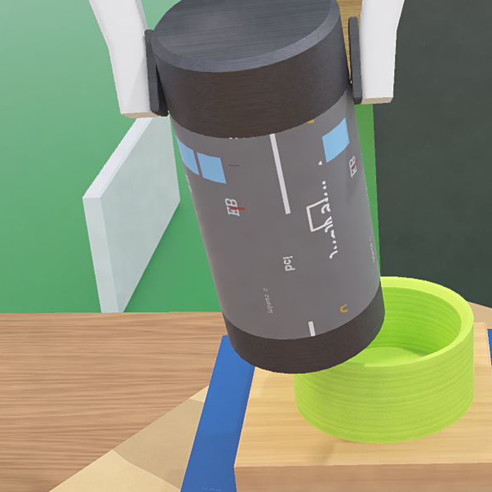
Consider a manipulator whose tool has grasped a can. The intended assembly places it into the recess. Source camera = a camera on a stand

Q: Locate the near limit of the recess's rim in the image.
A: (385, 359)

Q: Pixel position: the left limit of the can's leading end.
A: (235, 332)

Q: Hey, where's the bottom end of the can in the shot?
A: (307, 323)

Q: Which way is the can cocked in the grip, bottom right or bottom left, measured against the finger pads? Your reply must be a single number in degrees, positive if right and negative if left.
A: 5

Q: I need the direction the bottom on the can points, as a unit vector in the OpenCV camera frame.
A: [0.14, 0.76, 0.63]

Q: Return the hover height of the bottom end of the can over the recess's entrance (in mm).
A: 15.0

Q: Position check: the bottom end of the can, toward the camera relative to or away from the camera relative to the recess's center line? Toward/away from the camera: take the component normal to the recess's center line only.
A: toward

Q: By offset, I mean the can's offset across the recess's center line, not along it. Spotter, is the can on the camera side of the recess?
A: Yes

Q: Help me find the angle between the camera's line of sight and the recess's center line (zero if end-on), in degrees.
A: 61

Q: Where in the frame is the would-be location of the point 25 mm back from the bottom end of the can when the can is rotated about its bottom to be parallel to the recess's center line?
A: (301, 250)

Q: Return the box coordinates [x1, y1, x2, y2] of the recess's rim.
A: [300, 282, 461, 360]

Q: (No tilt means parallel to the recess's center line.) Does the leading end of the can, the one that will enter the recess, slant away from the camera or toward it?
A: away

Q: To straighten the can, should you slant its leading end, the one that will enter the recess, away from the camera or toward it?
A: toward

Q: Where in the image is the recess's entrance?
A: (380, 318)

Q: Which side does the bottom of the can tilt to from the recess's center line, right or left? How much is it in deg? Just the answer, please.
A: 5° right

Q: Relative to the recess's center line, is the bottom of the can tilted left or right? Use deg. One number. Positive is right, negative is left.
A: 5

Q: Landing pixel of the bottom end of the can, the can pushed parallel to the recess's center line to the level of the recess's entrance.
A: (310, 364)

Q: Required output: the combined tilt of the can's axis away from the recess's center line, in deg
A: 13
